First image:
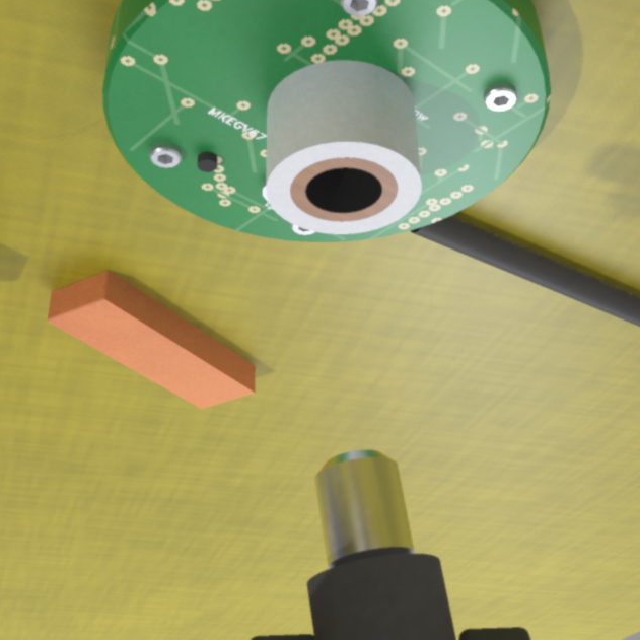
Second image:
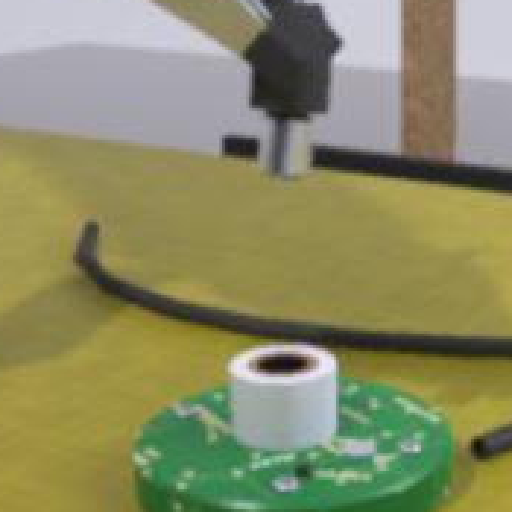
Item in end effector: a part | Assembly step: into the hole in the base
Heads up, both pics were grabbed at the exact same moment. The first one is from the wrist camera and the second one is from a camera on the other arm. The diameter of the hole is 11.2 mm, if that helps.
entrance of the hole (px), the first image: (344, 190)
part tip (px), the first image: (354, 460)
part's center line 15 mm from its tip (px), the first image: (375, 581)
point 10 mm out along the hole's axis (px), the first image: (346, 248)
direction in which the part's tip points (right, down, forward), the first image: [-0.17, -0.86, 0.49]
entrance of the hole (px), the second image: (283, 364)
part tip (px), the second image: (283, 178)
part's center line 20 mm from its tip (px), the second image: (290, 81)
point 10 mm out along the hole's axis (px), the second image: (281, 319)
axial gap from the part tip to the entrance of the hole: 40.7 mm
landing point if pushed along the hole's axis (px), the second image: (289, 364)
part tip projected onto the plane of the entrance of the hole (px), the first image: (344, 196)
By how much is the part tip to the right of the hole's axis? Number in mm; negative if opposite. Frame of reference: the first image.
0.0
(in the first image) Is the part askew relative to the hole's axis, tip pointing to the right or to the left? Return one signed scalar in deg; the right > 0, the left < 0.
-7
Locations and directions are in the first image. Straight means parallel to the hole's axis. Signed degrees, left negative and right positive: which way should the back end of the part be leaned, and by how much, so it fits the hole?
-7°
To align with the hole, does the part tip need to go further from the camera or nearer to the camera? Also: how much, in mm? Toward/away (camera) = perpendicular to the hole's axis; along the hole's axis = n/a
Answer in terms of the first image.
1.3 mm nearer
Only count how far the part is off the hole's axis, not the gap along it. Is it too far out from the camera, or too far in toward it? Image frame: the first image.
Too far out from the camera, 1.3 mm.
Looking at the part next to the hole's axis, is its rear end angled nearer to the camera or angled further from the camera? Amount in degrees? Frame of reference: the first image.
3° further
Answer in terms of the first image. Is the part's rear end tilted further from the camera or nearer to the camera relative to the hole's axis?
further
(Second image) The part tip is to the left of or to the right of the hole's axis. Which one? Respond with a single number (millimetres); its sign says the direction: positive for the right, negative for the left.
1.3
